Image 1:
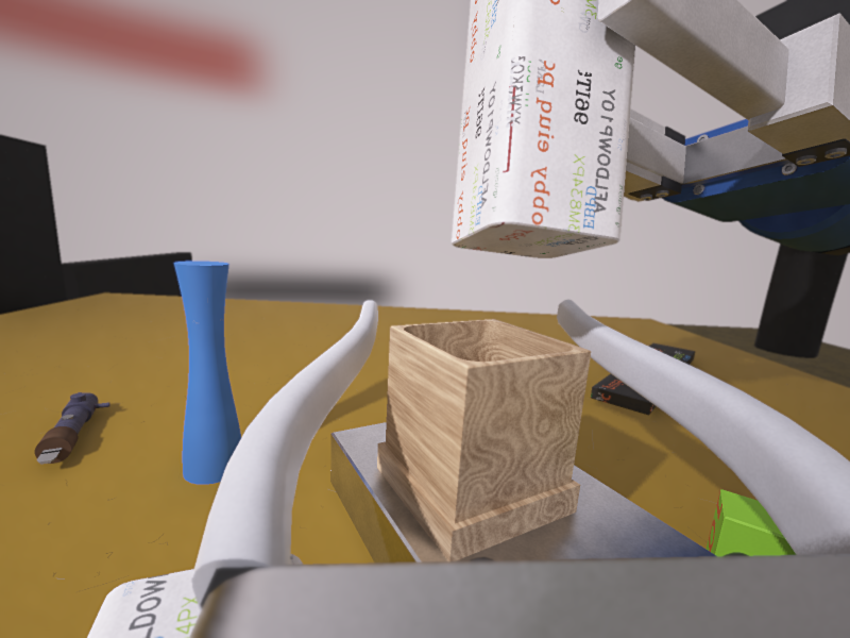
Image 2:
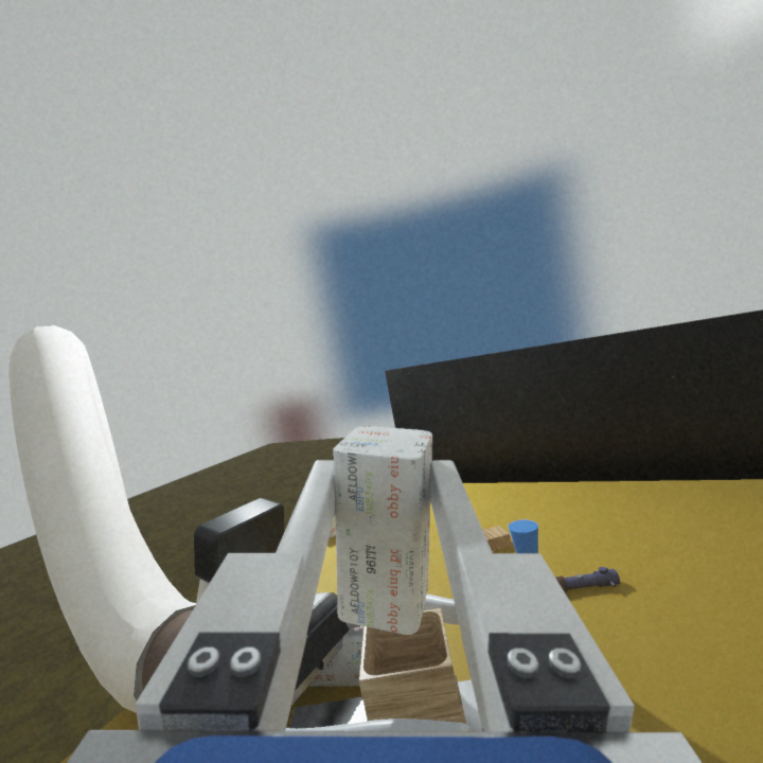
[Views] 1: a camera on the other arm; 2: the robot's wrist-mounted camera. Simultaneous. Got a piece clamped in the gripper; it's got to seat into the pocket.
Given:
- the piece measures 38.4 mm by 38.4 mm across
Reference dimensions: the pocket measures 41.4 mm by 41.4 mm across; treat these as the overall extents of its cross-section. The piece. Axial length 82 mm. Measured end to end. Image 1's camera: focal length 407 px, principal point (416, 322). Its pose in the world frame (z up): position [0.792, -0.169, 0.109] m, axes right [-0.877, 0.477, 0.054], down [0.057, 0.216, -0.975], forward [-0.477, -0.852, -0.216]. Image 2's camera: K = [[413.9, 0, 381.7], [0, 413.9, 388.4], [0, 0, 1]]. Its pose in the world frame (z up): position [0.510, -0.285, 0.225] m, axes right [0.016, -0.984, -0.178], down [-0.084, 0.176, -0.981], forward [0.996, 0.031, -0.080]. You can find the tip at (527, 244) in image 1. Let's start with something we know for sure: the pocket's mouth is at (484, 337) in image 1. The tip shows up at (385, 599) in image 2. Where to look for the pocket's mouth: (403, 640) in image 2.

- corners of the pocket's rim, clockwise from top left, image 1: (396, 326), (493, 319), (583, 349), (469, 364)
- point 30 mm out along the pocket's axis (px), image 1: (493, 239)
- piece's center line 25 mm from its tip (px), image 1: (534, 161)
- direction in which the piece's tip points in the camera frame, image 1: [-0.08, 1.00, 0.00]
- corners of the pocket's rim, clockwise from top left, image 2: (366, 621), (438, 609), (449, 664), (362, 677)
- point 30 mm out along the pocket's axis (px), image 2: (393, 586)
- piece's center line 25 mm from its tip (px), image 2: (385, 554)
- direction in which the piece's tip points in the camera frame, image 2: [0.00, 0.98, 0.21]
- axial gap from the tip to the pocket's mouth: 29.3 mm
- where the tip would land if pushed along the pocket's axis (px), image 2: (395, 655)
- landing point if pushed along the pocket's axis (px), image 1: (517, 338)
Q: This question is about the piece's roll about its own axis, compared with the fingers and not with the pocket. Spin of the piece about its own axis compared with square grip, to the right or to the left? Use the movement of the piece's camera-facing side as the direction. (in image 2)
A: left
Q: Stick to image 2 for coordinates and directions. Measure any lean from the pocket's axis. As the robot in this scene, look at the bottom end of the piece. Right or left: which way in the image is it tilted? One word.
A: left
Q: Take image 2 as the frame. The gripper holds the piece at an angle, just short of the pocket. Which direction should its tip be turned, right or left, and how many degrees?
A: Right, 9.4 degrees
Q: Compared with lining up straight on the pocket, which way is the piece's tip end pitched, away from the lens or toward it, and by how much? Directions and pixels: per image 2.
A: Away from the lens, 8.4°
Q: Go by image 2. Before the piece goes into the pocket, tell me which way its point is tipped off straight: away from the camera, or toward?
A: Away
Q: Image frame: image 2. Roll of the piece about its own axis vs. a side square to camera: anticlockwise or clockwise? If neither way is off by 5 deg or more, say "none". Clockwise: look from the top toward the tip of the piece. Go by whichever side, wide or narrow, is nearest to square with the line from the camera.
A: clockwise
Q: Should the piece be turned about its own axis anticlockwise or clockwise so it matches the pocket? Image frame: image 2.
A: anticlockwise
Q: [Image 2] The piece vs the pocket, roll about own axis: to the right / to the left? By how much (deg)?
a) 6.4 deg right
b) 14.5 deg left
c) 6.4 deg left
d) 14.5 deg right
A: b
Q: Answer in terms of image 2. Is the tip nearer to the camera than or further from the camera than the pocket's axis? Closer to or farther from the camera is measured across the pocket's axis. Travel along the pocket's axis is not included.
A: nearer
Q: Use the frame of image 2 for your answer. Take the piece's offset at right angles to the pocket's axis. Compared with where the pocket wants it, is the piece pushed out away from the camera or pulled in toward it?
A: Pulled in
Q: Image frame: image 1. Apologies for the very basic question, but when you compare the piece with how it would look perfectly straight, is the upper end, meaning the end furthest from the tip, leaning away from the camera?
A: Yes
